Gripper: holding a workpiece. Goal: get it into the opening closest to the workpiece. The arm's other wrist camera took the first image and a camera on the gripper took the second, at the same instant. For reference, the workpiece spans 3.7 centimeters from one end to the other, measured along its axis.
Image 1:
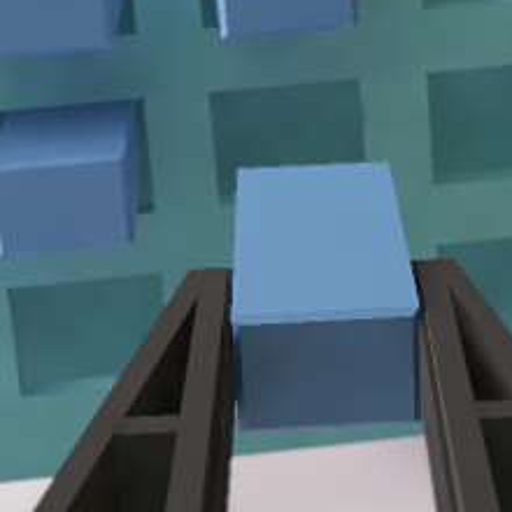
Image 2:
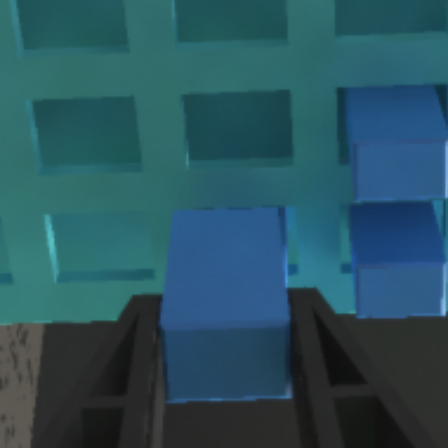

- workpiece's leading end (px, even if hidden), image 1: x=314, y=212
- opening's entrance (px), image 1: x=290, y=142
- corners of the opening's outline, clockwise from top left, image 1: x=208, y=92, x=363, y=78, x=371, y=191, x=219, y=206
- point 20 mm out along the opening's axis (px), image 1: x=302, y=184
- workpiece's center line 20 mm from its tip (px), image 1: x=321, y=290
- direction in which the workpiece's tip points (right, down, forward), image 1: [-0.07, -0.32, 0.95]
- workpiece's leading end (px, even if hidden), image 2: x=226, y=240
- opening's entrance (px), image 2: x=237, y=130
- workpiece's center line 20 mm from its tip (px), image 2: x=226, y=300
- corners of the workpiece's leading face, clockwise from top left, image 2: x=177, y=212, x=273, y=209, x=274, y=268, x=180, y=271
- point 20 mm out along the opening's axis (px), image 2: x=232, y=178
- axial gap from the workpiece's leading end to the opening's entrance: 38.0 mm
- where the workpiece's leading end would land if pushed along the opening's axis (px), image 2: x=238, y=140
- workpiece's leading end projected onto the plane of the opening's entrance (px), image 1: x=290, y=128
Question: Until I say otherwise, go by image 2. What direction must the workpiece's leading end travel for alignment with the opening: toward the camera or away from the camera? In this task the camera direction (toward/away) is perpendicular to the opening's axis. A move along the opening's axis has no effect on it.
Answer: toward
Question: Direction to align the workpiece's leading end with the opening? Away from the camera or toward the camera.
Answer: toward
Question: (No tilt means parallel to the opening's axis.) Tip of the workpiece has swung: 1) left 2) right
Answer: 1
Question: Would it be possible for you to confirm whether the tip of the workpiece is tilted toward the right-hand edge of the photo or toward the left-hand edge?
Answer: It is tilted toward the left-hand edge.
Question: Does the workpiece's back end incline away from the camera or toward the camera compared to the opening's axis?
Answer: toward
